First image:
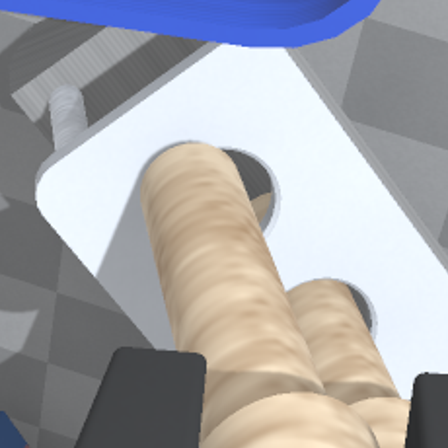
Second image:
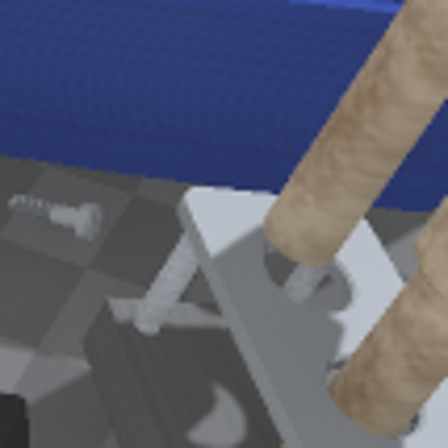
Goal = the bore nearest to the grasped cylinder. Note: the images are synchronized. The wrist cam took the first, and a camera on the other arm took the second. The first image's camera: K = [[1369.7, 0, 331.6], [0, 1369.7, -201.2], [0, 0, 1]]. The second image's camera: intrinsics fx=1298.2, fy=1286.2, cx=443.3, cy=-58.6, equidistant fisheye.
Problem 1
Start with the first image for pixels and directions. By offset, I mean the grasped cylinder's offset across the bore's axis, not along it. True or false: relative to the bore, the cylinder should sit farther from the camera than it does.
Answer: True

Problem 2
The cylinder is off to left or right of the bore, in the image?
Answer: Left

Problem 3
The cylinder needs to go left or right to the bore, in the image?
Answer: Right

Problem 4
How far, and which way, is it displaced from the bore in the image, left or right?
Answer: 2.7 mm left
